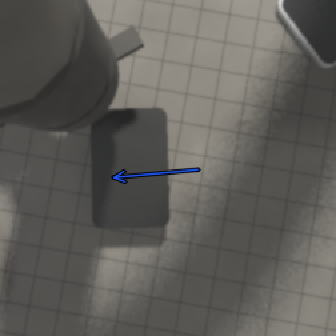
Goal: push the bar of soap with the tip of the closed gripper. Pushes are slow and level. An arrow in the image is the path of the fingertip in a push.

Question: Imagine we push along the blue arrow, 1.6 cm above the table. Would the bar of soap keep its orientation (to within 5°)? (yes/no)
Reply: no
